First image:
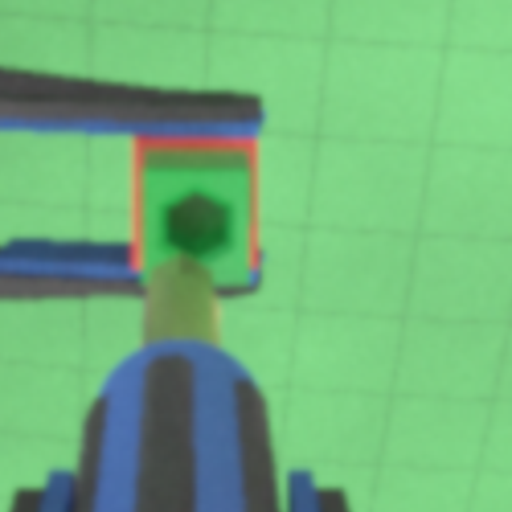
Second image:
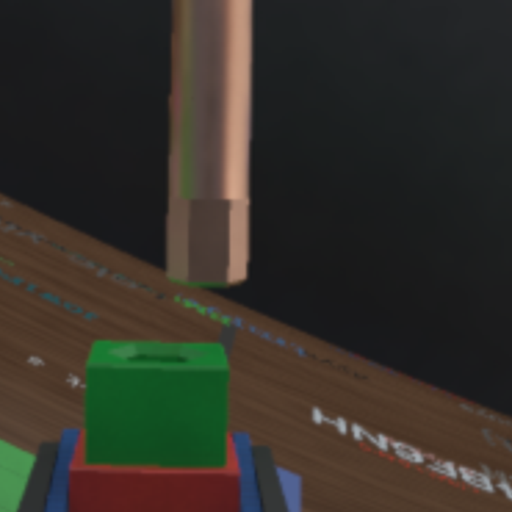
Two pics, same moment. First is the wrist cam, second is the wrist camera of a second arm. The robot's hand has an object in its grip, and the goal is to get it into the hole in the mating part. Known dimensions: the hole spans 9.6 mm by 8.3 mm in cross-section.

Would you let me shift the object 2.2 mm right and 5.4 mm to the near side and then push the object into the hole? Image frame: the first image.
Yes. It's already straight, so go ahead.
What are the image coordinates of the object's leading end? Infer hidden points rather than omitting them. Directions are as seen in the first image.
(180, 285)
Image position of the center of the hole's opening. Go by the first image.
(196, 227)
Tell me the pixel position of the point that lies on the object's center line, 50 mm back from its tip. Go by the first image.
(179, 428)
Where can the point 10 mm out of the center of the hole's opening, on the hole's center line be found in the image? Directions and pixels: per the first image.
(197, 247)
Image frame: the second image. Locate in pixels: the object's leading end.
(206, 282)
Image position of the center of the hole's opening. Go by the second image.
(157, 352)
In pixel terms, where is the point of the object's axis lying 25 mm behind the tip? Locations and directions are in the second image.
(211, 68)
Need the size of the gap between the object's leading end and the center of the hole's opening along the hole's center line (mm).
8.9 mm
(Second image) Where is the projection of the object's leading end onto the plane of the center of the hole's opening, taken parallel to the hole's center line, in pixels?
(204, 357)
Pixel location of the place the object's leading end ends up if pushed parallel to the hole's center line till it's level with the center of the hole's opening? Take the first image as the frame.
(180, 266)
